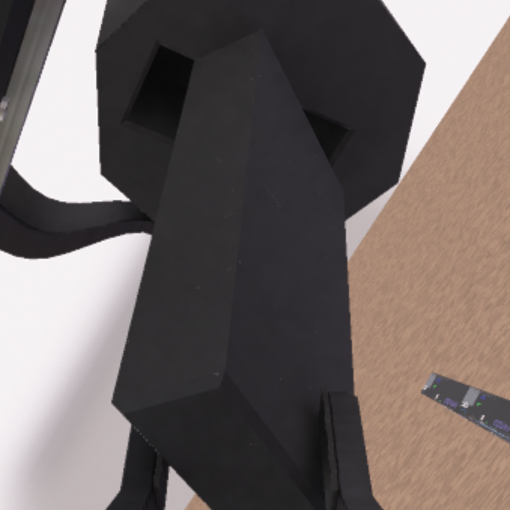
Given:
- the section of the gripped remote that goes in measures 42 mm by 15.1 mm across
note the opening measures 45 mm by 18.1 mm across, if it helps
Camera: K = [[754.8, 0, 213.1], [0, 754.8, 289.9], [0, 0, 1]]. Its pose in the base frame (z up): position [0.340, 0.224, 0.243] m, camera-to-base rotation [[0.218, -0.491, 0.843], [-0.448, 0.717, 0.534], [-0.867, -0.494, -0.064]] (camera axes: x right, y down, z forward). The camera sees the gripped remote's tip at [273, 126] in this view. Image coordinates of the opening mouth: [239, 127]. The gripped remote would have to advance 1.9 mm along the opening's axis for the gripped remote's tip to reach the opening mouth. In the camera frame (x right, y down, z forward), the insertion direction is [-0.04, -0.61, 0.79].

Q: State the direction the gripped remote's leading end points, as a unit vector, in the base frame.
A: [0.97, -0.14, 0.21]

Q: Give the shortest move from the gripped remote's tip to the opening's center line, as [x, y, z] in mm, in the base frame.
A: [-1.8, 4.0, 5.8]

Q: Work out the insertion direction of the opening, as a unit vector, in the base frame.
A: [0.96, 0.00, 0.29]

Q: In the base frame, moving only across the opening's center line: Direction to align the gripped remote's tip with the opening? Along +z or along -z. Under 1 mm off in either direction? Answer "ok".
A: +z

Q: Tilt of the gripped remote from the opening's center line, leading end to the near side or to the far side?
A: near side

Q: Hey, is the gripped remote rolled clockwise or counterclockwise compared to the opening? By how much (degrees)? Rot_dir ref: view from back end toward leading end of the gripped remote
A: clockwise, 36.1°

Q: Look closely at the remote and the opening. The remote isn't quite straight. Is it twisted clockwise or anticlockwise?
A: clockwise

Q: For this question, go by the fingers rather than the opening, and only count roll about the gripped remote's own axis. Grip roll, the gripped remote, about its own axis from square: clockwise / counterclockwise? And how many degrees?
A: counterclockwise, 26.9°

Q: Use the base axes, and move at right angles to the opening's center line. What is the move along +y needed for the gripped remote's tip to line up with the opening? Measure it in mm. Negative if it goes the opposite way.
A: +4

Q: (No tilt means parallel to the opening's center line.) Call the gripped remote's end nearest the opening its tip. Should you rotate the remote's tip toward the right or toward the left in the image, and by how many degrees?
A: Toward the left, 8.6°

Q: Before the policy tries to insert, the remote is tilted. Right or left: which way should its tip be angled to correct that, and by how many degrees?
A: Left, 8.6 degrees
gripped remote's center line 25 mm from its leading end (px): [268, 195]
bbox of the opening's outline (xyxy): [126, 46, 349, 197]
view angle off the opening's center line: 26.0°
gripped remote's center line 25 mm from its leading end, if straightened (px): [287, 185]
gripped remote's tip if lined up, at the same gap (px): [239, 131]
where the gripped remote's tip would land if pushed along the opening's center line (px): [272, 122]
